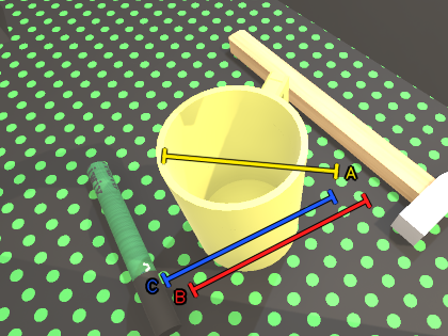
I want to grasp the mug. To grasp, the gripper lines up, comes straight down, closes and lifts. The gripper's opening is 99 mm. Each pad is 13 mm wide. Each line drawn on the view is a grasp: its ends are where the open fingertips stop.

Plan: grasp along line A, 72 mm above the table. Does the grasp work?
Yes
